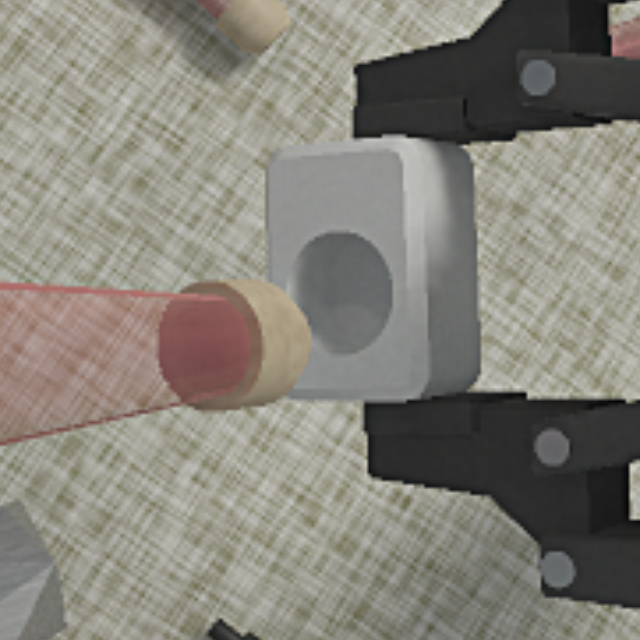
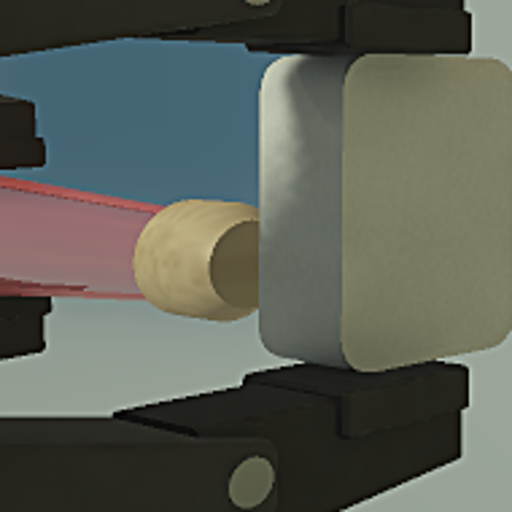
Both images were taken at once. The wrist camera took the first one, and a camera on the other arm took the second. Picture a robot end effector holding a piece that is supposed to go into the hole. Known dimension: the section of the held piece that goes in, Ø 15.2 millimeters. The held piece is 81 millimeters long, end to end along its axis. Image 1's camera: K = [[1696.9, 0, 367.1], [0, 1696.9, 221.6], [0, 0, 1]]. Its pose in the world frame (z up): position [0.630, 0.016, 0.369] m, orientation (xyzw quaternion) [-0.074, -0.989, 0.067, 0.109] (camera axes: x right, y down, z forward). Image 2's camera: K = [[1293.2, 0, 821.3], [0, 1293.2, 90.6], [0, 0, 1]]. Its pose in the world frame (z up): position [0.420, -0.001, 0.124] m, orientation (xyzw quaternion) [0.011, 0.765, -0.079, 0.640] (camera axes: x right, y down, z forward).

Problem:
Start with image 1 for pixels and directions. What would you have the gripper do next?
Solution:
Shift the piece 5.6 mm up in the image and 0.8 mm away from the camera. Then push it straight in.
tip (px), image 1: (273, 341)
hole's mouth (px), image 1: (339, 293)
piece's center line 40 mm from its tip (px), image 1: (52, 358)
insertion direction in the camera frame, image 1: [0.51, 0.02, 0.86]
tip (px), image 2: (250, 264)
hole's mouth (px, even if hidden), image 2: (342, 226)
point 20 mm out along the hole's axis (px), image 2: (244, 218)
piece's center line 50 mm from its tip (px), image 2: (48, 241)
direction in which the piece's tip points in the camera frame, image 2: [0.84, -0.01, -0.55]
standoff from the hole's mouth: 17.1 mm
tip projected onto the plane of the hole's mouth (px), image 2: (335, 274)
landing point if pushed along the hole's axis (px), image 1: (346, 335)
